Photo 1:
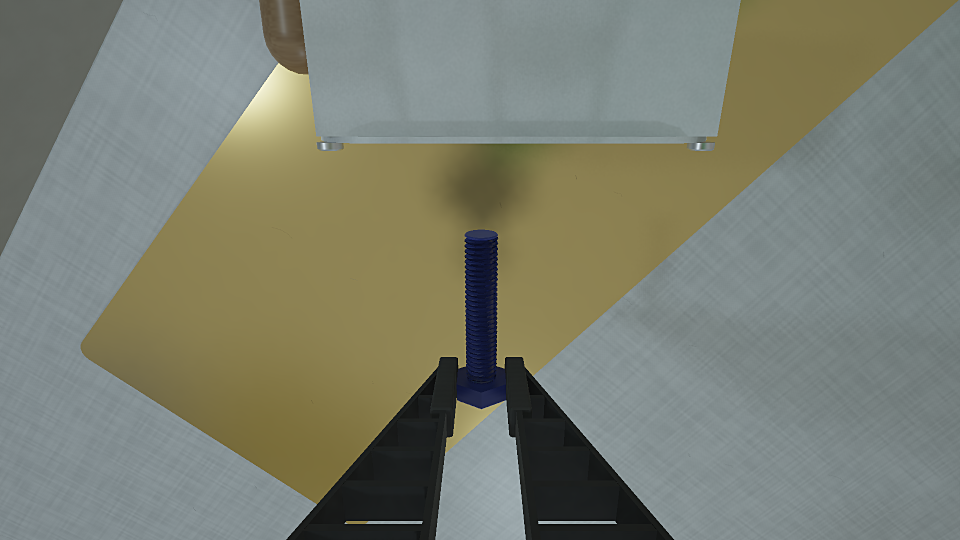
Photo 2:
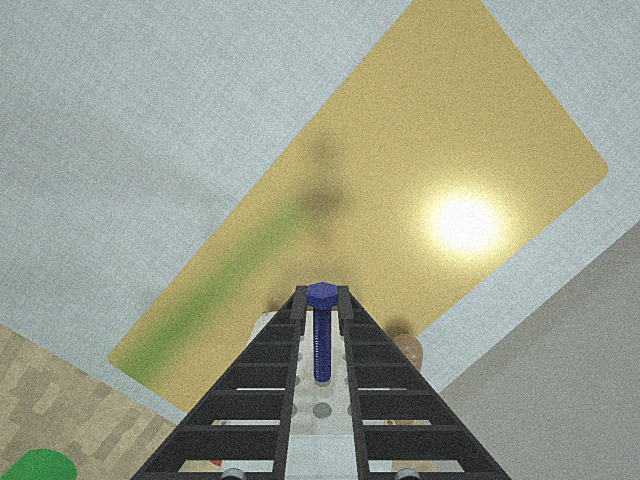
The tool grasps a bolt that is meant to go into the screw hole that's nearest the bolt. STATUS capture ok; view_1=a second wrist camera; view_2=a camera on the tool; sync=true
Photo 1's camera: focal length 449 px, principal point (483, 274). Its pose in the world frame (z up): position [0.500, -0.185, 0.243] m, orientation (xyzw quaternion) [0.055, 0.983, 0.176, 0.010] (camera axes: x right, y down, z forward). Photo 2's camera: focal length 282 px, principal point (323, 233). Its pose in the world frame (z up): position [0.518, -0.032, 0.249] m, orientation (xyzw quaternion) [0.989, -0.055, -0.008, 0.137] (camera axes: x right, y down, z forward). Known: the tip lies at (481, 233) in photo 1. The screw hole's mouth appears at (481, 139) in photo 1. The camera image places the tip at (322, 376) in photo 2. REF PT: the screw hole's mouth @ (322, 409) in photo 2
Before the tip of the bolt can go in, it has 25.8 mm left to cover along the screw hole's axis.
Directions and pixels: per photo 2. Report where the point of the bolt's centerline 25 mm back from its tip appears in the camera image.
(322, 338)

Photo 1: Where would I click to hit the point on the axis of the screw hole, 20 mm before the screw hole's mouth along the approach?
(481, 211)

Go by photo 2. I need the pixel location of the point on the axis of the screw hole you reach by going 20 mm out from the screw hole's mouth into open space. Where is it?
(322, 381)

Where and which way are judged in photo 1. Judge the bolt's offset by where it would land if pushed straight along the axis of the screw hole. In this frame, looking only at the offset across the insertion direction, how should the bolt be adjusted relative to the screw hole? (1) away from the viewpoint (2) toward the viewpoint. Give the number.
1

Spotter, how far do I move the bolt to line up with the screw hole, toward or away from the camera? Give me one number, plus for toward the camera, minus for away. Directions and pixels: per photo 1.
-2.4 mm

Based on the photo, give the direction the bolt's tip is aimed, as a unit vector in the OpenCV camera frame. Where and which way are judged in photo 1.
[0.00, -0.94, -0.35]

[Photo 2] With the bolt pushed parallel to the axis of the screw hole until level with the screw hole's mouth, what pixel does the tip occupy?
(322, 412)

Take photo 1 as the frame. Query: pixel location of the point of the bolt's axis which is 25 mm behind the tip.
(481, 312)

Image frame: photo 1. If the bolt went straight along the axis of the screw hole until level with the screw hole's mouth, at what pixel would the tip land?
(481, 139)
